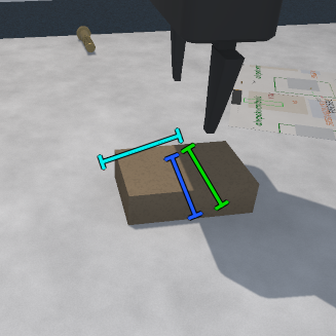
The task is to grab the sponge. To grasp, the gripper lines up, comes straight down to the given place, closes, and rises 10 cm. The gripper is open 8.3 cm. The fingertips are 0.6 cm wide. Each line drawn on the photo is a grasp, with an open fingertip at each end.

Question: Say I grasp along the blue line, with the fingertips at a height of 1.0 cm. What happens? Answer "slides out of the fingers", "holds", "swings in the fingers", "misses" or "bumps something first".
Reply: holds
